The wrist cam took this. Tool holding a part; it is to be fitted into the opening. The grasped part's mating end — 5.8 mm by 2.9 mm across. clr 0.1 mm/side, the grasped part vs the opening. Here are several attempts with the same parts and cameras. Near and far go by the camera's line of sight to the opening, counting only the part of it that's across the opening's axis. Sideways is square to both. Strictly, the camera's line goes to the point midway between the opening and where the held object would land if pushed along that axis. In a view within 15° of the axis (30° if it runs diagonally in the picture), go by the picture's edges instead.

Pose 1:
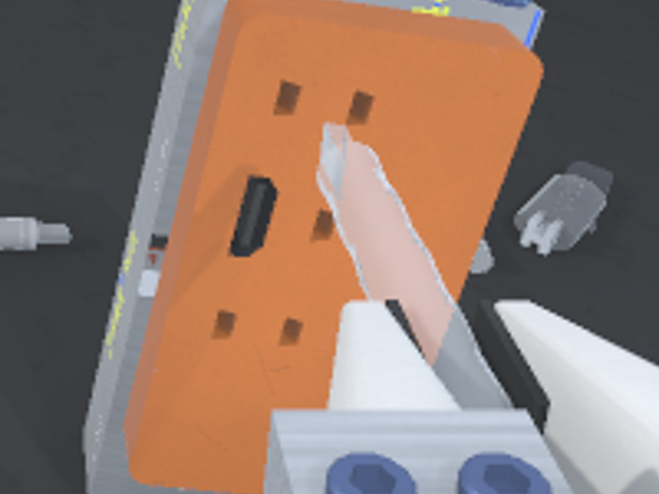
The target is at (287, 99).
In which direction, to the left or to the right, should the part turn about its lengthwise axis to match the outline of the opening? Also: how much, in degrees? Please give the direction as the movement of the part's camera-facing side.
Right, 9°
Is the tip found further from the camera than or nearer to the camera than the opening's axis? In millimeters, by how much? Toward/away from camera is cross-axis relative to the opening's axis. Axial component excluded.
Further, 2.1 mm
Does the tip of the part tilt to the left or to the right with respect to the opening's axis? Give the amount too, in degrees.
Right, 2°
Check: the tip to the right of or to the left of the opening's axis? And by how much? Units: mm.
Right, 3.0 mm
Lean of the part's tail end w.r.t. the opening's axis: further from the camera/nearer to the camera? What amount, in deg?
Nearer, 1°
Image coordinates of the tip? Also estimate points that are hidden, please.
(332, 139)
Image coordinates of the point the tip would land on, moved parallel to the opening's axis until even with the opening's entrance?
(311, 101)

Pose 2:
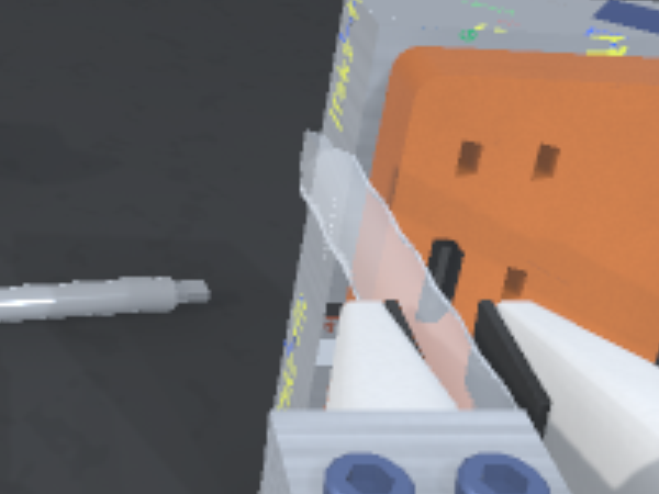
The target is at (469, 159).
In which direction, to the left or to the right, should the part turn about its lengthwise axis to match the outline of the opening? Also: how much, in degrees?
Left, 2°
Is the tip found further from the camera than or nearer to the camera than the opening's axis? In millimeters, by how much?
Nearer, 16.1 mm
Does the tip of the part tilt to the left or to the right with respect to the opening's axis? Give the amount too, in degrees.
Left, 2°
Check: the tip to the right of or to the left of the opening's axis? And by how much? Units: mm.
Left, 17.4 mm
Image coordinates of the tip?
(312, 148)
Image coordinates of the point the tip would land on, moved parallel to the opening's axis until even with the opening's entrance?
(308, 139)

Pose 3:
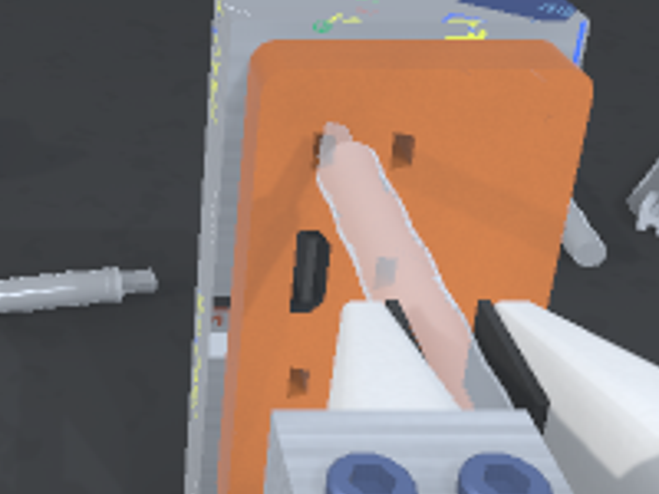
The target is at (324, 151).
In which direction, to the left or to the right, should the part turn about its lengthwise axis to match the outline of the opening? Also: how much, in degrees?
Left, 6°
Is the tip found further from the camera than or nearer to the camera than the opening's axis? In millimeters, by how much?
Nearer, 3.4 mm
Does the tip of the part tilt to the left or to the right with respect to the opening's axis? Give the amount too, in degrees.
0°
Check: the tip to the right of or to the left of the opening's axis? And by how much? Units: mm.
Right, 1.7 mm
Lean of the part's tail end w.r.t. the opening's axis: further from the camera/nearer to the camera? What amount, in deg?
0°
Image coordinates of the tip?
(332, 139)
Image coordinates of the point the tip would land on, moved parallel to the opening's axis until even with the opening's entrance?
(326, 127)

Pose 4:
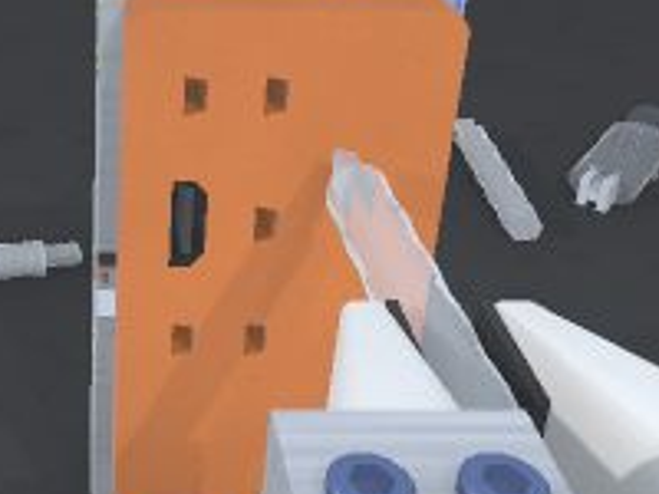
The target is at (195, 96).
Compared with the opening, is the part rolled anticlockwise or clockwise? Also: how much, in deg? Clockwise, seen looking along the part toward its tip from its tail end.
0°
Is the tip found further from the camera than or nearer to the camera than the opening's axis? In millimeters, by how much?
Further, 16.7 mm
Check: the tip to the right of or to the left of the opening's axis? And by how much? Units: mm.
Right, 15.5 mm
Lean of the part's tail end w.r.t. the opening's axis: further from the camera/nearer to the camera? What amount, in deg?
Nearer, 6°
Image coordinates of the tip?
(342, 166)
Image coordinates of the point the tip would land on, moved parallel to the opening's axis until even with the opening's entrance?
(337, 156)

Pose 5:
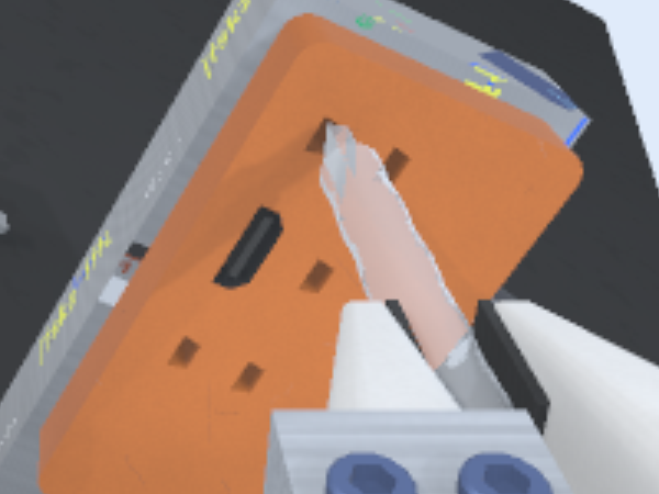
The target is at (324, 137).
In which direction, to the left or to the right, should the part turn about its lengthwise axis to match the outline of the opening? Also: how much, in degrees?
Right, 25°
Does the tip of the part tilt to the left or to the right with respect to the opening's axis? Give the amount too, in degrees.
0°
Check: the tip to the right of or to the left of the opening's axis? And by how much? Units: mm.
Right, 1.2 mm
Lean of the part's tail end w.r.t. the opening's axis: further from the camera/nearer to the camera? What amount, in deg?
0°
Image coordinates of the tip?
(335, 140)
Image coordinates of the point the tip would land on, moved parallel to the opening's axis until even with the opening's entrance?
(332, 135)

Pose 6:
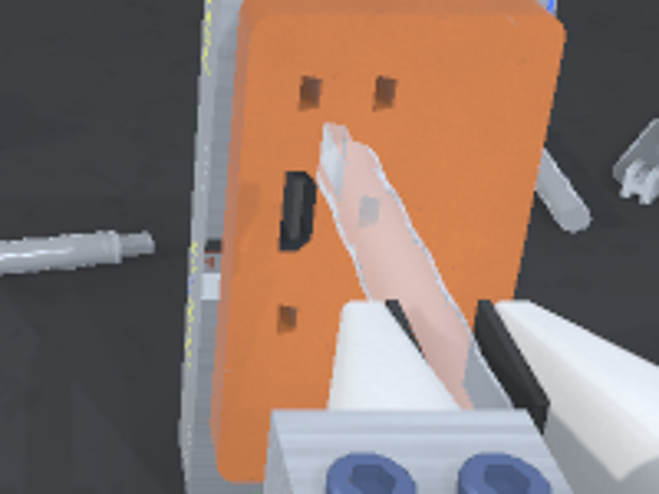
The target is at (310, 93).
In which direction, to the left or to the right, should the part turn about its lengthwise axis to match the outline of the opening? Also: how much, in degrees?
0°
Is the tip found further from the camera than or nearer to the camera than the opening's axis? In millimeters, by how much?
0.0 mm
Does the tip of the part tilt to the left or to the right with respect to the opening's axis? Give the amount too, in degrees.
0°
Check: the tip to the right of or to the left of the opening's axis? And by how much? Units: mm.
0.0 mm
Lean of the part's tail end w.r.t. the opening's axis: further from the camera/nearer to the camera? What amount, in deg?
0°
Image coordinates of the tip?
(332, 139)
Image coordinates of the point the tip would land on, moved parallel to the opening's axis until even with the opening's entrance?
(310, 93)

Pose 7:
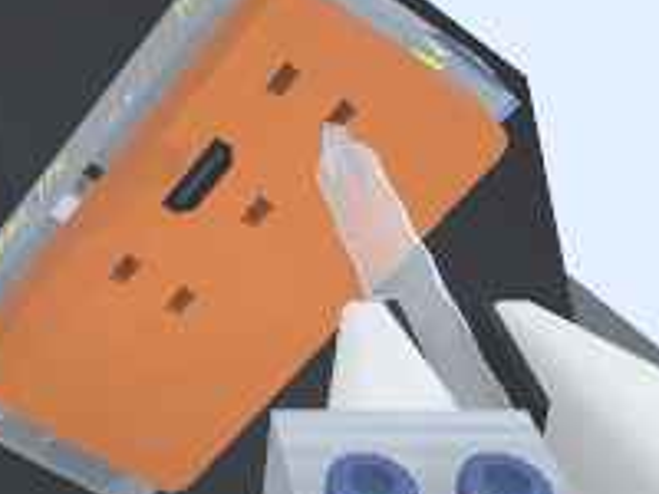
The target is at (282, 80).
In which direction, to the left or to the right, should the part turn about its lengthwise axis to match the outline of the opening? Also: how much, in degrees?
Right, 39°
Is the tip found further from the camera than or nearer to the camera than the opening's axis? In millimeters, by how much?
Further, 2.4 mm
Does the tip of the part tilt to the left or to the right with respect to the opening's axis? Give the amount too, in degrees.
0°
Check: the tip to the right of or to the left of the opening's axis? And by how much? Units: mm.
Right, 2.9 mm
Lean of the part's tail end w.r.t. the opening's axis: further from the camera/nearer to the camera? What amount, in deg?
0°
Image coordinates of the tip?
(332, 139)
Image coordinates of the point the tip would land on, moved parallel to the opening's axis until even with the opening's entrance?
(306, 85)

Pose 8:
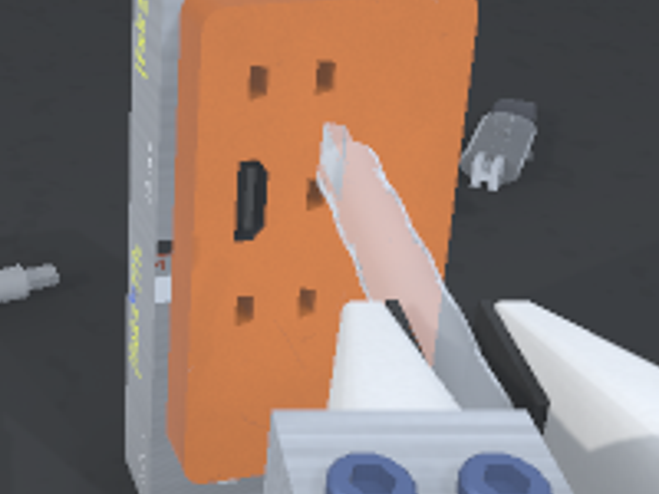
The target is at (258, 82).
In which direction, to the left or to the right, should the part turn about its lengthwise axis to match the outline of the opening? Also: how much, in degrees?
0°
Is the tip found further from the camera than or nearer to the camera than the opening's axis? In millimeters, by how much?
Further, 1.4 mm
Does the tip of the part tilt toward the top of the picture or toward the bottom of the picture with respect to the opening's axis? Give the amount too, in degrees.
Up, 11°
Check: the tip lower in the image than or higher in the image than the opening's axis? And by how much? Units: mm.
Higher, 1.3 mm
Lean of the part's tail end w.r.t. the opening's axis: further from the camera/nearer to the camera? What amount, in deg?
Nearer, 6°
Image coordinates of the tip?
(332, 139)
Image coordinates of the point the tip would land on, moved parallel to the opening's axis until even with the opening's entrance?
(270, 81)
